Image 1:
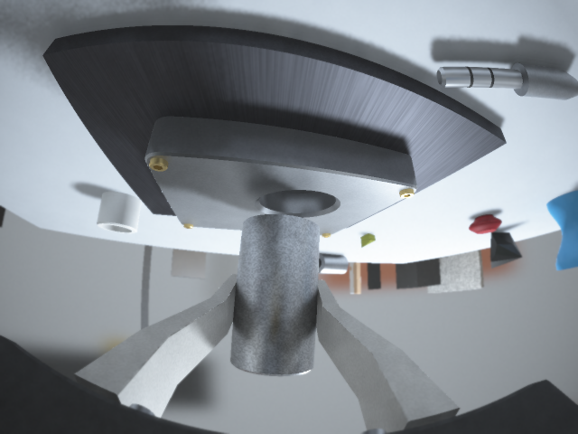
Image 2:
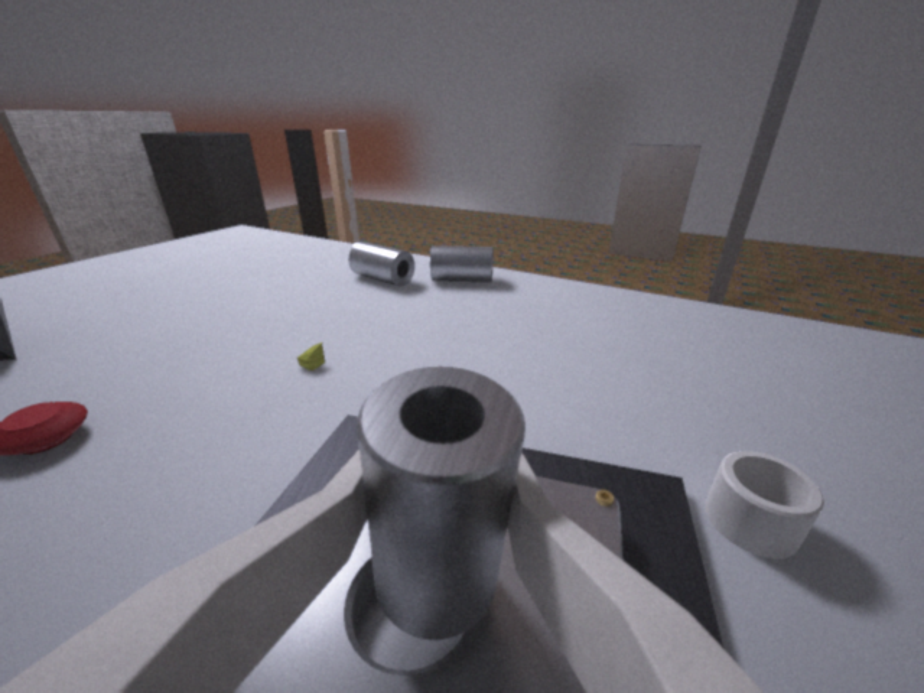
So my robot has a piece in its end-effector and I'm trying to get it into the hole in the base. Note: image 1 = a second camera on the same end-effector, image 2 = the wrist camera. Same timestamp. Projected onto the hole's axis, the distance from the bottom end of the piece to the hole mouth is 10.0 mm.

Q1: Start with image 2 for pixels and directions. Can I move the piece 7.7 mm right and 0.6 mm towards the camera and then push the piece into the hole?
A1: No. That move goes the wrong way. Swing the piece's back end 2.5° left and 4.8° away from the camera, pivoting on its tip. Move the piece 7.7 mm left and 0.6 mm towards the camera. Then push it straight in.
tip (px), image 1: (281, 228)
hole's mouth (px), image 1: (297, 206)
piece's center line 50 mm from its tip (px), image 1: (273, 339)
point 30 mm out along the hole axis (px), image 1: (297, 271)
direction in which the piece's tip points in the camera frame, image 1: [0.06, -0.94, 0.35]
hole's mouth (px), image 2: (411, 597)
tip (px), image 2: (436, 571)
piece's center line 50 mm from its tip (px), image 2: (440, 451)
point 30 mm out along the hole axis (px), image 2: (405, 531)
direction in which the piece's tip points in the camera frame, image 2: [-0.05, 0.84, 0.55]
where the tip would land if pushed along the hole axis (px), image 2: (437, 591)
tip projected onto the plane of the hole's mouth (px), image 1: (281, 207)
